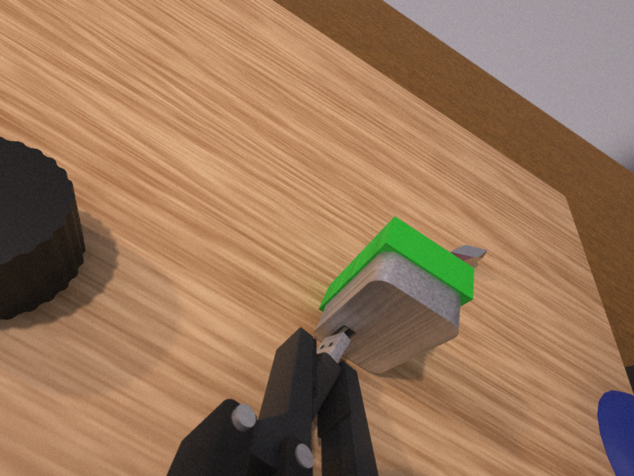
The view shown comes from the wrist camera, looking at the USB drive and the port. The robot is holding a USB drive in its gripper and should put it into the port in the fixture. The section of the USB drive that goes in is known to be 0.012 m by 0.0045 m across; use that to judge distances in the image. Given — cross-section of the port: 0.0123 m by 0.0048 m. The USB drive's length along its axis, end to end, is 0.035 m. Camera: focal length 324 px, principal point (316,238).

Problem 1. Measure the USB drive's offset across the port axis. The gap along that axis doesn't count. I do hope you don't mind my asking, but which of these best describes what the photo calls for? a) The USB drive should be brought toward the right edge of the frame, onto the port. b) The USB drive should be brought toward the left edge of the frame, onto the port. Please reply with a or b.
a

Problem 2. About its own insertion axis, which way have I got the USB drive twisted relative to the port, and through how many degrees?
Clockwise, through 13 degrees.

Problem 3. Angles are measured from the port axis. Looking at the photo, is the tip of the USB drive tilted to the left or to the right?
To the right.

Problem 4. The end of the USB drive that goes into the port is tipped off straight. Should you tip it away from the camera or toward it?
toward

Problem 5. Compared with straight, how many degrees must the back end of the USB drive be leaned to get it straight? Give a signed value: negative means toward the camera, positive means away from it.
+3°
